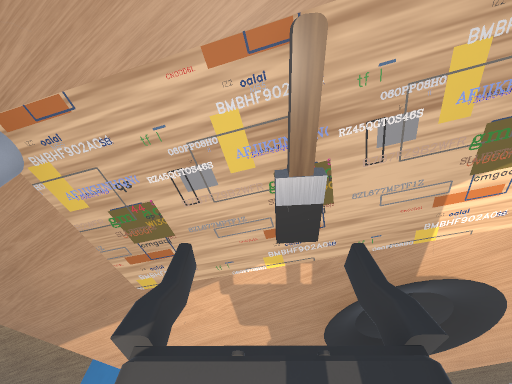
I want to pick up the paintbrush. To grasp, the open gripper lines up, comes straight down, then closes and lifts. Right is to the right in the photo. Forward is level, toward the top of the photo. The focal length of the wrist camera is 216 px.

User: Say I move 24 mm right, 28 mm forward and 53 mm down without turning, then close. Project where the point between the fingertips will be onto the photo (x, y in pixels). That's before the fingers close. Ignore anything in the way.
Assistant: (299, 176)

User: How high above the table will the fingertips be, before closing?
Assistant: 6 mm

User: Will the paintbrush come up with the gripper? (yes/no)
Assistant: yes

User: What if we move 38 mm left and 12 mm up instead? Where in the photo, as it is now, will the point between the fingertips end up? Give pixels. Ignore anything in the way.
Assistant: (208, 271)

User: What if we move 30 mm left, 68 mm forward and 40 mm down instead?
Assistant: (222, 131)

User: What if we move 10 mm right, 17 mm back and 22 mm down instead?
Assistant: (281, 247)

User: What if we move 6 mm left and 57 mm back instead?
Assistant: (260, 303)

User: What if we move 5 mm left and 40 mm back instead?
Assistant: (262, 290)

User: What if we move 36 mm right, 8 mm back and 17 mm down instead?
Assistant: (318, 244)

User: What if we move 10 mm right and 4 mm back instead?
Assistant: (286, 260)
